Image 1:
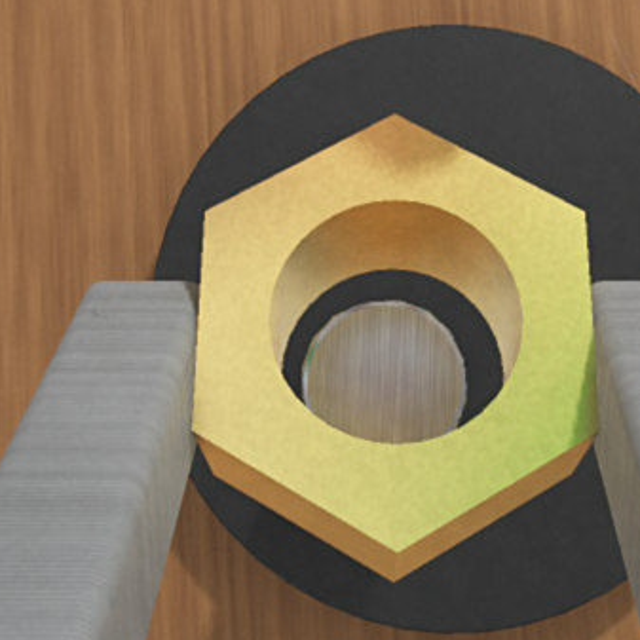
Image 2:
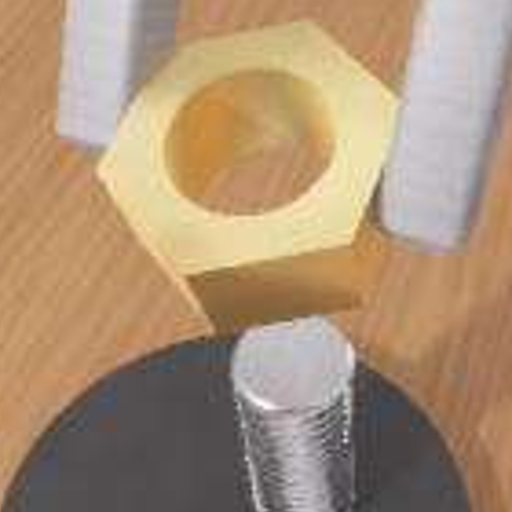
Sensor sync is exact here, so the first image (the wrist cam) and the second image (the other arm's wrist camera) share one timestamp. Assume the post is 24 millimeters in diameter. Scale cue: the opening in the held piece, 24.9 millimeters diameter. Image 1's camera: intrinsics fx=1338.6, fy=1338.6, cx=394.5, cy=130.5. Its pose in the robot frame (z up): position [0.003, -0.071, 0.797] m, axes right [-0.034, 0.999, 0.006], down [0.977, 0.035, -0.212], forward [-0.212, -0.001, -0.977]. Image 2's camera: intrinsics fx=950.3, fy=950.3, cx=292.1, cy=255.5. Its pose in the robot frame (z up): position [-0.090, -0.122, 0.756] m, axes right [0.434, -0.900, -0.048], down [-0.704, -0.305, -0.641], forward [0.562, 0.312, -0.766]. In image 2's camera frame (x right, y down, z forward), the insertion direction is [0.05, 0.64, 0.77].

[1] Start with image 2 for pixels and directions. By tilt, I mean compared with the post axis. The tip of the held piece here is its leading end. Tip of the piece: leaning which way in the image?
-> Right
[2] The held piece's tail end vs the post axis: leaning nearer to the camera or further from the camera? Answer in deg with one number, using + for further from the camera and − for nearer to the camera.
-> -11.8
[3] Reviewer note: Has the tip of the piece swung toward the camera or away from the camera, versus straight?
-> The tip has swung 11.8° away from the camera.
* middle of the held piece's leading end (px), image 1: x=392, y=374
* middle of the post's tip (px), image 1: x=384, y=383
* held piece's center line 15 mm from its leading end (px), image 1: x=395, y=333
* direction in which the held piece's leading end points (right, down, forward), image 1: [-0.02, 0.44, 0.90]
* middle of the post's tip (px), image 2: x=292, y=357
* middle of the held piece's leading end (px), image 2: x=274, y=212
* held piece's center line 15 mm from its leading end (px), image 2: x=256, y=160
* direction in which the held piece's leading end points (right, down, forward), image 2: [0.15, 0.46, 0.88]
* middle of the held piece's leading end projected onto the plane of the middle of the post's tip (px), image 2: x=287, y=355
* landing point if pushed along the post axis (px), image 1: x=391, y=383
